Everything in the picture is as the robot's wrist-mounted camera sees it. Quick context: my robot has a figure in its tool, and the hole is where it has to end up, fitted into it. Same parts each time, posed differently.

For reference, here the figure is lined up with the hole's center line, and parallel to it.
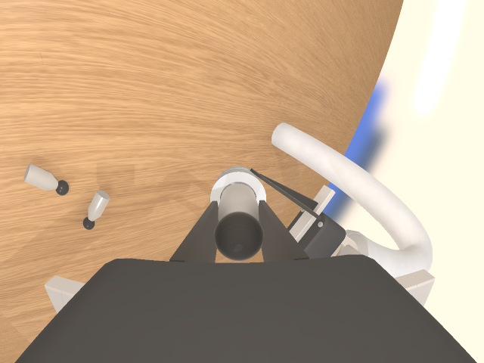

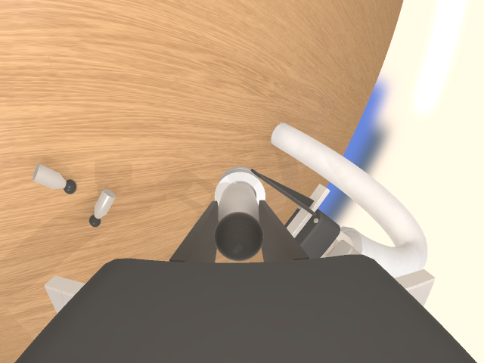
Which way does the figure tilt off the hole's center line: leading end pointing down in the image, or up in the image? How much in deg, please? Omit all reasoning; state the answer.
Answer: 0 degrees
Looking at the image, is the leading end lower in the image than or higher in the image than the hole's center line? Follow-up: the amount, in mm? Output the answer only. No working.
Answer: Higher, 3 mm
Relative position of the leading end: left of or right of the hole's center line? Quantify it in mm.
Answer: Left, 1 mm
